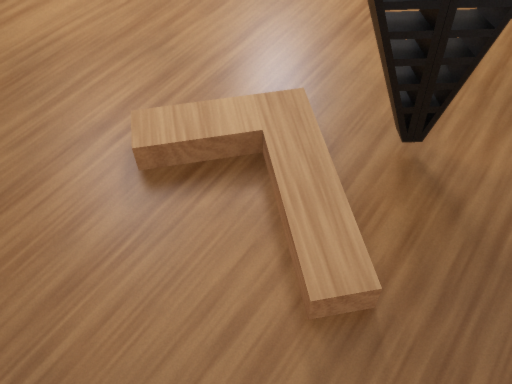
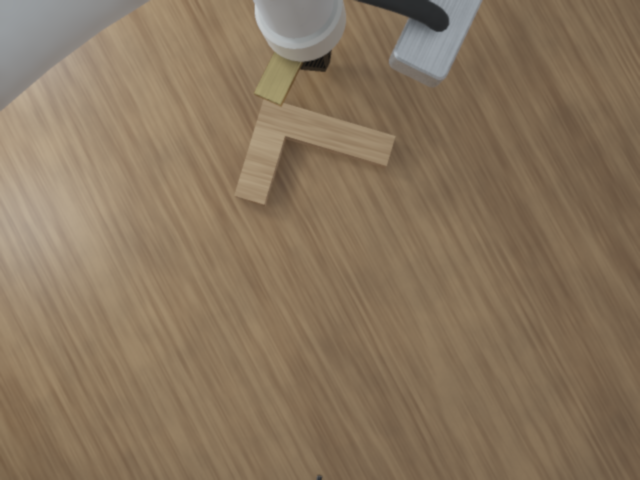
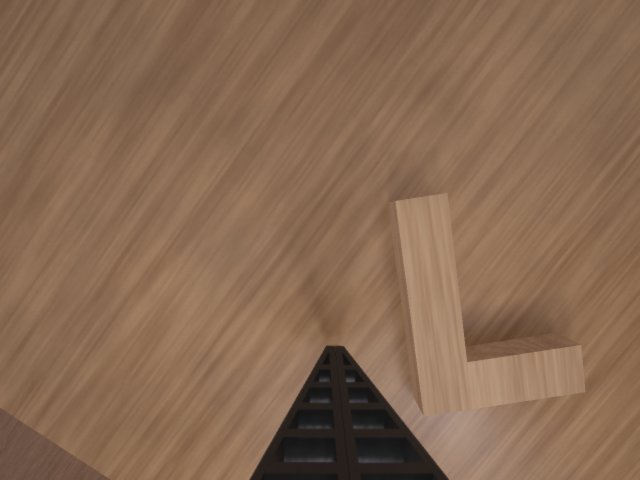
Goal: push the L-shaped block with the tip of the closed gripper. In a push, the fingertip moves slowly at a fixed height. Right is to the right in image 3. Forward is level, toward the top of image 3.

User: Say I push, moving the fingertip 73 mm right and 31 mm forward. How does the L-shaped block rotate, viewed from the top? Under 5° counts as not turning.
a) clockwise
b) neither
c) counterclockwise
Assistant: a
